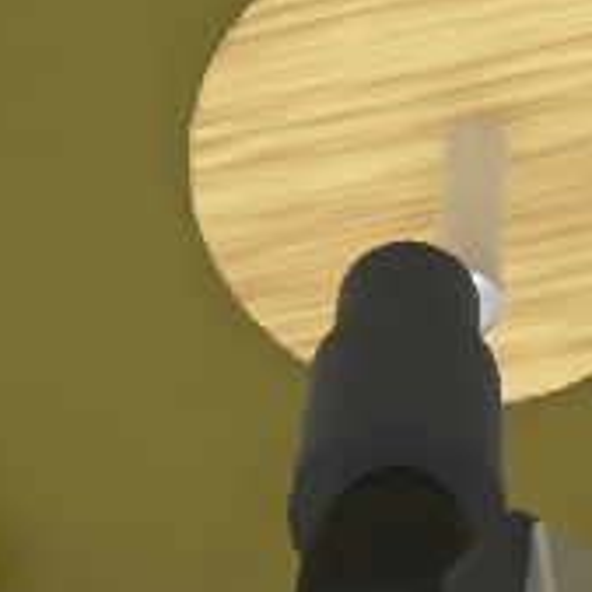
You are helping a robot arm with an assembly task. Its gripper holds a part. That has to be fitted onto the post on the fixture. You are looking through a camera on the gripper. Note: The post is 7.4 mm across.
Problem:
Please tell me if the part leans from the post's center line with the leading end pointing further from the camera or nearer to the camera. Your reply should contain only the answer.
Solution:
Further

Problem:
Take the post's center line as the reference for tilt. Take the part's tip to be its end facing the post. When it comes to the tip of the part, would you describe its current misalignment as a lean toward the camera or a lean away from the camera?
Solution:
Away

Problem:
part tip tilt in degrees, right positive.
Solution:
-2

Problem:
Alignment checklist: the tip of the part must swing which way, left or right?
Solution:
right

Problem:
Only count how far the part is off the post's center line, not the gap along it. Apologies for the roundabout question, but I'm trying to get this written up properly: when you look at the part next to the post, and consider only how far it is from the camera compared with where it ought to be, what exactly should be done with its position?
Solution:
Move it farther from the camera

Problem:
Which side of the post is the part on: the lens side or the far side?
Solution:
the lens side

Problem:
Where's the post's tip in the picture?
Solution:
[464, 310]

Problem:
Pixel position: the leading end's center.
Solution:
[408, 305]

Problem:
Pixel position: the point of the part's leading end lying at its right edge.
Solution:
[479, 311]

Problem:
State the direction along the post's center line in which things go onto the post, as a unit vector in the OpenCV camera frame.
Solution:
[0.07, -0.29, 0.96]

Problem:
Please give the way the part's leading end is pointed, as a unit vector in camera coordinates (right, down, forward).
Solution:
[0.03, -0.23, 0.97]

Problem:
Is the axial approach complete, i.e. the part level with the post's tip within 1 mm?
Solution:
No

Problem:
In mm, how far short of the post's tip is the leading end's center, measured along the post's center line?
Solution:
6 mm

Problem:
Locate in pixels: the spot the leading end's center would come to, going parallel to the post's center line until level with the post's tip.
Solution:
[412, 275]

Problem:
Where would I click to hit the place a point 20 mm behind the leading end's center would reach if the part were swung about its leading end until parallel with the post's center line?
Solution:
[393, 426]

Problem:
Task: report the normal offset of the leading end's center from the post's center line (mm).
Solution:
6
